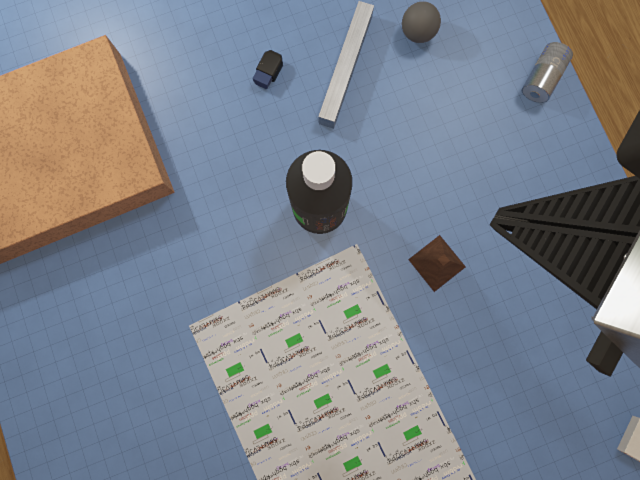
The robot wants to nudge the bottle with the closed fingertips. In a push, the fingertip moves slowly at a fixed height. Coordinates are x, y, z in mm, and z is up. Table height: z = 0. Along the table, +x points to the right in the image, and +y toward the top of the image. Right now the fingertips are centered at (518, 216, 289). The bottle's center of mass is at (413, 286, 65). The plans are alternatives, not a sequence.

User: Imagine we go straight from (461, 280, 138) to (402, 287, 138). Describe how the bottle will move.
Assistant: It starts to tip over.

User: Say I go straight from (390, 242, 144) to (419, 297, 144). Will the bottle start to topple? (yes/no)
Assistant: yes

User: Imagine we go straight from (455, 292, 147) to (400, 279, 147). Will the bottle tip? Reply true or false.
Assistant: true

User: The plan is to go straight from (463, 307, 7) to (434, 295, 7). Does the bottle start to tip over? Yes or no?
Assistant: No

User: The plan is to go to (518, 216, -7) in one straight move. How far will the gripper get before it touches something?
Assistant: About 275 mm
